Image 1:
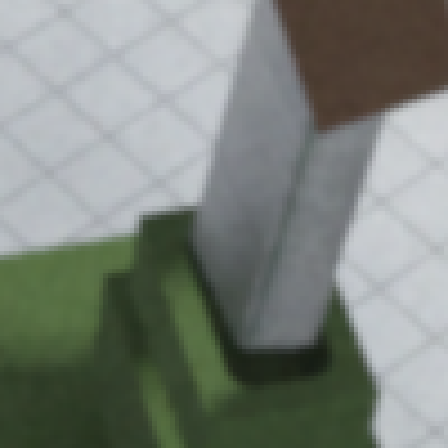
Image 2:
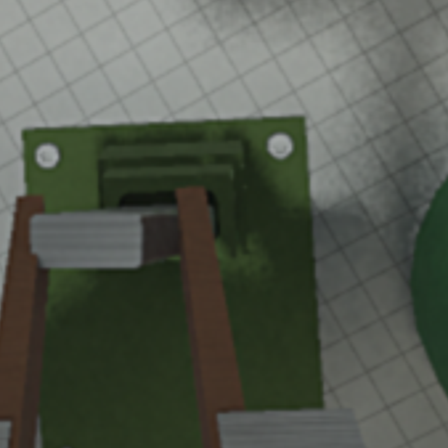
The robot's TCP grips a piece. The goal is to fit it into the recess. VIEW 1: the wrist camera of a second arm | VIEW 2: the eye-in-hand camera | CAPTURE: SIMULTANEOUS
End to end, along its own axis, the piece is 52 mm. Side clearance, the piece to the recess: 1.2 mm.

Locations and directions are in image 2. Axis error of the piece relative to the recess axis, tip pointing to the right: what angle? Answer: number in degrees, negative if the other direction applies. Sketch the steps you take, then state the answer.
Tip at x=171, y=226
50 mm back along its center line: x=88, y=240
If it were straight, that would be at x=150, y=304
The difference has a component of 62.9 px to the left
At about 7.46 px/mm, that's 62.9 / 7.46 = 8.4 mm
Its tail end leans asin(8.4 / 50) = 10° that way, so its tip points to the right
Answer: 10

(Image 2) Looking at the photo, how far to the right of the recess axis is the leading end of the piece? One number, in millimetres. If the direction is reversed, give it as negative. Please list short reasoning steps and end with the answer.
Tip at x=171, y=226, recess at x=168, y=217
Gap along the axis ≈ 2.9 mm
Pushed straight in, it lands at x=172, y=222
Its miss has a component of 3.3 px to the right
Scale that way ≈ 5.58 px/mm
Offset = 3.3 / 5.58 = 0.6 mm
Answer: 0.6

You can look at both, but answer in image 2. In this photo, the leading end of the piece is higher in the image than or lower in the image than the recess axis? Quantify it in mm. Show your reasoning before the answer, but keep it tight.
Tip at x=171, y=226, recess at x=168, y=217
Gap along the axis ≈ 2.9 mm
Pushed straight in, it lands at x=172, y=222
Its miss has a component of 5.2 px toward the bottom of the picture
Scale that way ≈ 5.55 px/mm
Offset = 5.2 / 5.55 = 0.9 mm
Answer: lower, 0.9 mm

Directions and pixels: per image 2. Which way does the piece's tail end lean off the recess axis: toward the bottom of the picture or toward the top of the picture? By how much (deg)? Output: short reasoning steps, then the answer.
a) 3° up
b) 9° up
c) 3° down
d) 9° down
Tip at x=171, y=226
50 mm back along its center line: x=88, y=240
If it were straight, that would be at x=150, y=304
The difference has a component of 59.2 px toward the top of the picture
At about 7.47 px/mm, that's 59.2 / 7.47 = 7.9 mm
Its tail end leans asin(7.9 / 50) = 9° that way, so its tip points toward the bottom of the picture
Answer: b
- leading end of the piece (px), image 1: x=251, y=287
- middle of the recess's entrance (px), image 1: x=257, y=302
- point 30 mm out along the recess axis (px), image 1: x=296, y=70
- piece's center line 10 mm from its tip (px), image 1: x=277, y=198
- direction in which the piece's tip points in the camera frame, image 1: [-0.13, 0.72, 0.68]
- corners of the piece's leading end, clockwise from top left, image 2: x=128, y=206, x=213, y=204, x=215, y=246, x=129, y=247
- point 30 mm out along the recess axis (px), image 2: x=157, y=256
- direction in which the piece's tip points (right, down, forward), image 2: [0.31, 0.16, 0.94]
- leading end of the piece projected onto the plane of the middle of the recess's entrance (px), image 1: x=248, y=308
